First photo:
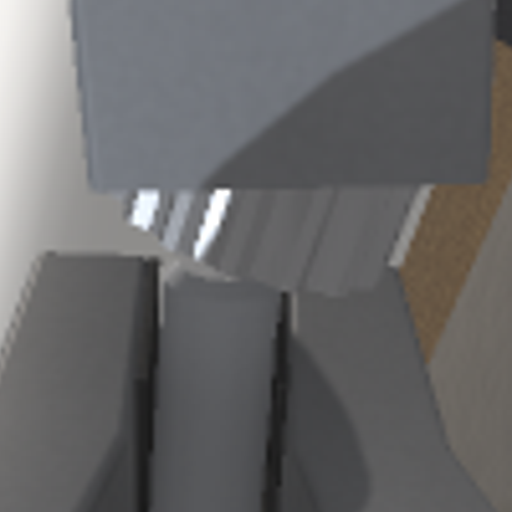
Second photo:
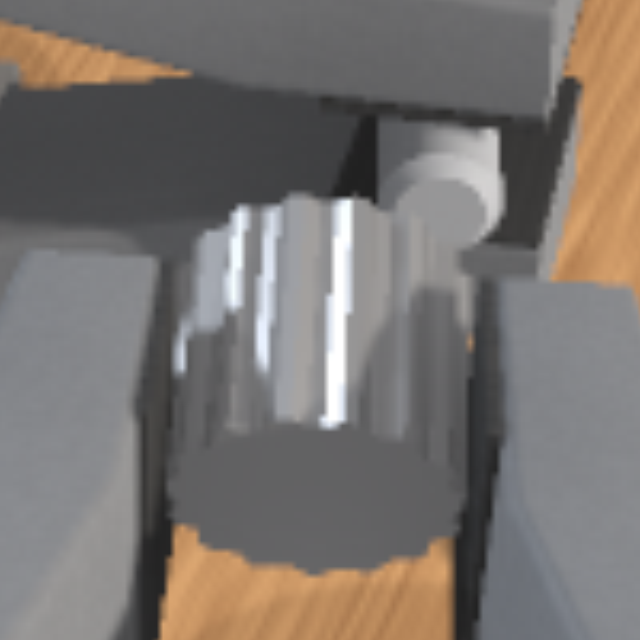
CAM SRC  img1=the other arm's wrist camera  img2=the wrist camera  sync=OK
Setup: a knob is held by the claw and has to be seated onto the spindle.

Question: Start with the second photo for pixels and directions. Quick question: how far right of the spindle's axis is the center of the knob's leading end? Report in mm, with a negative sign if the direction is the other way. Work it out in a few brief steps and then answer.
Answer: Leading end at [326, 284], spindle at [440, 215]
Gap along the axis ≈ 5.5 mm
Pushed straight on, it lands at [327, 231]
Its miss has a component of 112.3 px left
Scale that way ≈ 15.16 px/mm
Offset = 112.3 / 15.16 = 7.4 mm
=> -7.4
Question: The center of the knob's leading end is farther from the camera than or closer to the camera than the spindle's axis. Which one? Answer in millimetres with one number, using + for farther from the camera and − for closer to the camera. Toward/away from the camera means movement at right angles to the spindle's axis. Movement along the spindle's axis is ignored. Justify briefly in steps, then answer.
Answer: The second photo: leading end at [326, 284], spindle at [440, 215]
The first photo: leading end at [248, 225], spindle at [223, 264]
Let g be the gap along the axis, d the offset away from the second photo's camera, and s the offset to the right in the second photo
s ≈ -7.4 mm
In the second photo it looks 4.1 mm out along the axis: 0.62 g + 0.79 d + 0.04 s = 4.1
In the first photo it looks 2.5 mm out along the axis: 0.94 g + 0.01 d + 0.35 s = 2.5
Solving: g = 5.4 mm, d = 1.3 mm
=> 1.3
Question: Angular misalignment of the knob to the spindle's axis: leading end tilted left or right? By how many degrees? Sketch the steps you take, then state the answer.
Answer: Leading end at [326, 284]
10 mm back along its center line: [319, 415]
If it were straight, that would be at [324, 390]
The difference has a component of 5.7 px left
At about 16.31 px/mm, that's 5.7 / 16.31 = 0.3 mm
Its back end leans asin(0.3 / 10) = 2° that way, so its leading end points right
=> Right, 2 degrees
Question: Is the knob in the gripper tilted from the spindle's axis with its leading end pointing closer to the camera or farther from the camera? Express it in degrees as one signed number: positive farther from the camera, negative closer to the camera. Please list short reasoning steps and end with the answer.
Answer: Leading end at [326, 284]
10 mm back along its center line: [319, 415]
If it were straight, that would be at [324, 390]
The difference has a component of 28.2 px farther from the camera
At about 11.9 px/mm, that's 28.2 / 11.9 = 2.4 mm
Its back end leans asin(2.4 / 10) = 14° that way, so its leading end points closer to the camera
=> -14
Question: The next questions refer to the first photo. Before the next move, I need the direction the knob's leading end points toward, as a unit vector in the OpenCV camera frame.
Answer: [-0.29, 0.83, 0.47]
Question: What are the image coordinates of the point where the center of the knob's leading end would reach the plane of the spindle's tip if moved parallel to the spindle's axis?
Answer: [241, 305]
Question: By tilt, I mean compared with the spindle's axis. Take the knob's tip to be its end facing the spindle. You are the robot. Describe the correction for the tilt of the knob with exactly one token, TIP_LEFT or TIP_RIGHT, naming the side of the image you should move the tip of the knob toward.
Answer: TIP_RIGHT
